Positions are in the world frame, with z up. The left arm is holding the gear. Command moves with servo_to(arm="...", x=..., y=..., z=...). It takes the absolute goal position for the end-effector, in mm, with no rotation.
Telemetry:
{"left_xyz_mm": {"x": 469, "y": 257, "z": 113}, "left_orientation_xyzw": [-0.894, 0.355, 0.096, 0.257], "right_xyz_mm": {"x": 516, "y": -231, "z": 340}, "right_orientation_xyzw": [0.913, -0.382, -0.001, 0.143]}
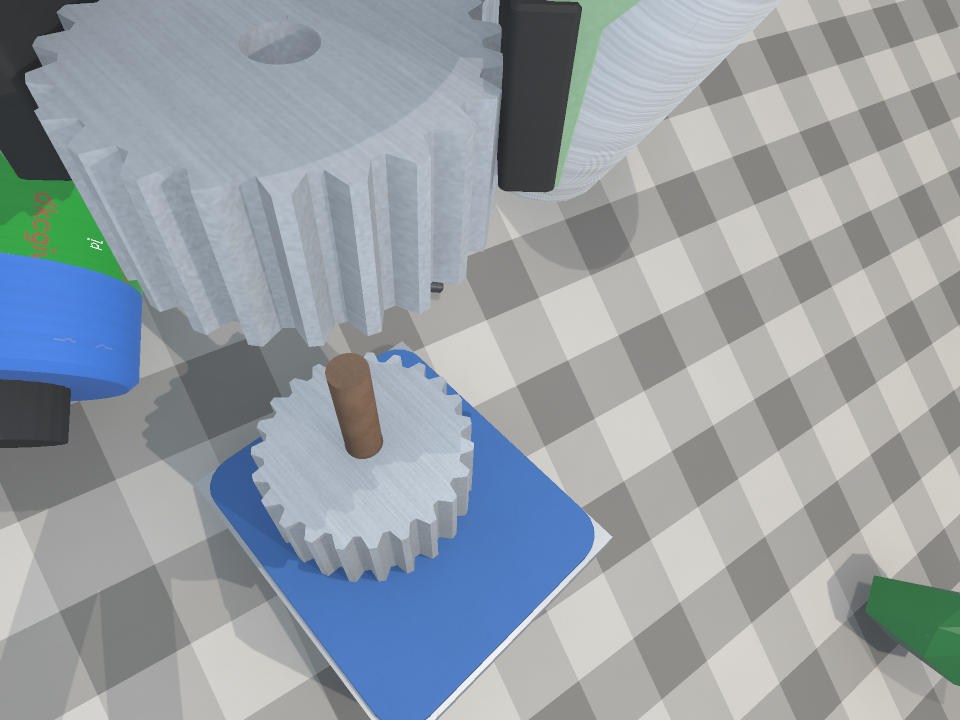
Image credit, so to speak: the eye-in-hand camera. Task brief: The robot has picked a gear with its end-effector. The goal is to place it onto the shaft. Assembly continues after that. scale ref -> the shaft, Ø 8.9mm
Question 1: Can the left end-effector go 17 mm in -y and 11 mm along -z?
servo_to(arm="left", x=469, y=240, z=102)
